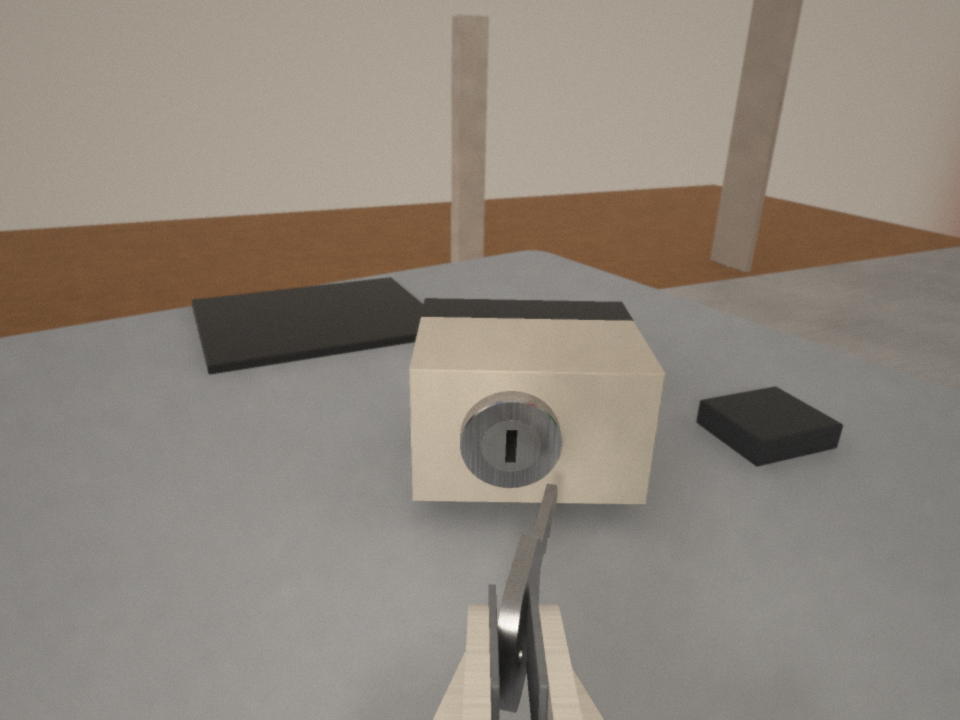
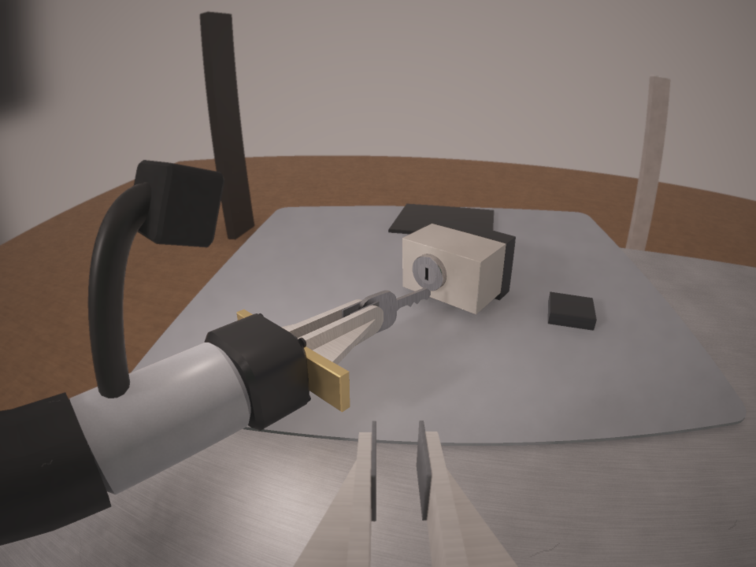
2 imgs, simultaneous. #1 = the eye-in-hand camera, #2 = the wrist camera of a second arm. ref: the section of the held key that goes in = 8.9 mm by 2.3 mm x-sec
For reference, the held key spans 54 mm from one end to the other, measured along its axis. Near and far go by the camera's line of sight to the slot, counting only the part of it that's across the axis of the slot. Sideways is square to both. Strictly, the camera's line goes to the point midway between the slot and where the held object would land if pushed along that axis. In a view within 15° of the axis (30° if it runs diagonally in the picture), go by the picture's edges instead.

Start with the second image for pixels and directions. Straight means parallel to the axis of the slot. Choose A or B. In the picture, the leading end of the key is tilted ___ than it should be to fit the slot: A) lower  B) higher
A
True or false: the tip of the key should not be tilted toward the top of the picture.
False
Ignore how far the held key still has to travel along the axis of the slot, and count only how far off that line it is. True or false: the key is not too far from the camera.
True
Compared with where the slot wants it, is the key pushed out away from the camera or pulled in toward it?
Pulled in
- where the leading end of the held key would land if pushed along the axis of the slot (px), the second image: [438, 286]
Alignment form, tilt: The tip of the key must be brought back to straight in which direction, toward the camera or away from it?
The tip must be brought back 10° away from the camera.
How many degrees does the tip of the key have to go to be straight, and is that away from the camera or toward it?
10°, away from the camera
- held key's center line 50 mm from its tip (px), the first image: [509, 659]
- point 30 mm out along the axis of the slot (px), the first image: [518, 523]
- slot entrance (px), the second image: [426, 274]
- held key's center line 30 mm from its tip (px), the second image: [392, 307]
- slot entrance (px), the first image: [511, 446]
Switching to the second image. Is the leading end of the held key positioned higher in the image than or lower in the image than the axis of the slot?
lower
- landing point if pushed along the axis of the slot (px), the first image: [548, 469]
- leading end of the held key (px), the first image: [552, 492]
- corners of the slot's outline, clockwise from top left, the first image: [506, 429], [517, 430], [515, 462], [504, 462]
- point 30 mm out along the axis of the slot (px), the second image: [399, 291]
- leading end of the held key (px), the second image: [429, 292]
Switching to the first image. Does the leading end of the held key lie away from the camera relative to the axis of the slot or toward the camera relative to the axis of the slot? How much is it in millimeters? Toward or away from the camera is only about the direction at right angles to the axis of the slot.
away, 8 mm
